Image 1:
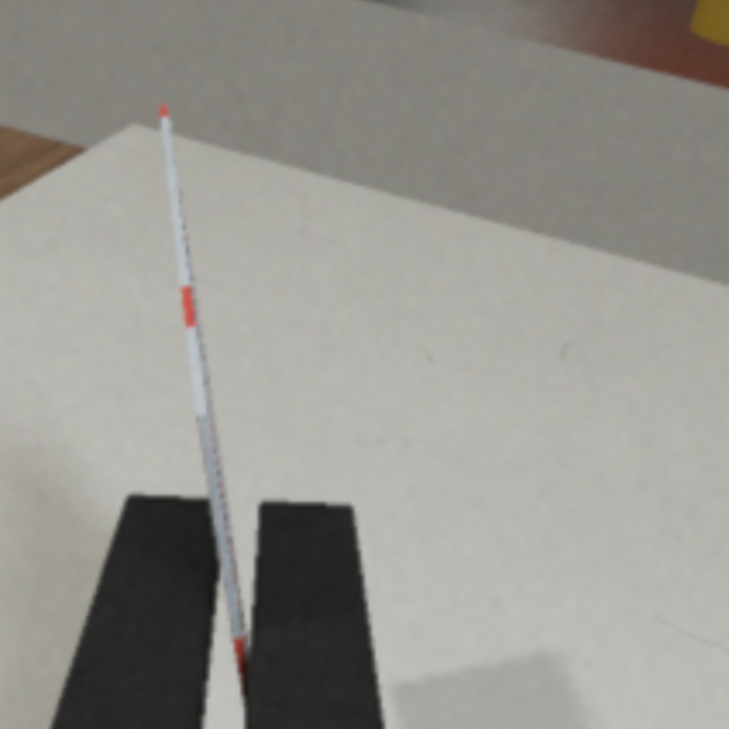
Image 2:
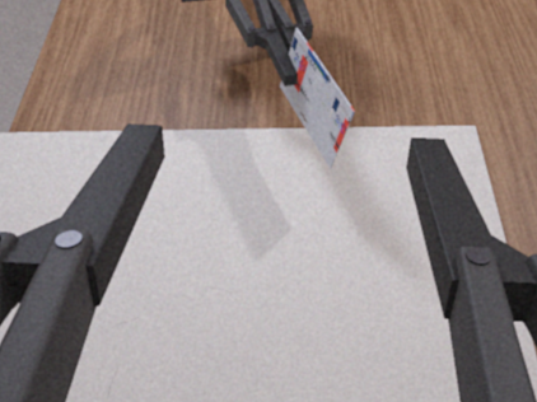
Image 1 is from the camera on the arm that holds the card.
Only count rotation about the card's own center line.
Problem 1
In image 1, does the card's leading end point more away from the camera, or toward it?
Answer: Away

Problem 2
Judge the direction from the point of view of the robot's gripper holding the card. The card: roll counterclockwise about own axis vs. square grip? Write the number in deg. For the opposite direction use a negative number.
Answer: 9.0

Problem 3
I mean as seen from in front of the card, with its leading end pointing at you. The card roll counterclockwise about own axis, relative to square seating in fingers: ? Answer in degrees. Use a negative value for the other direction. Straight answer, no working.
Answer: -9.0

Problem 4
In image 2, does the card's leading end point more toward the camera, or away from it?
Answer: Toward
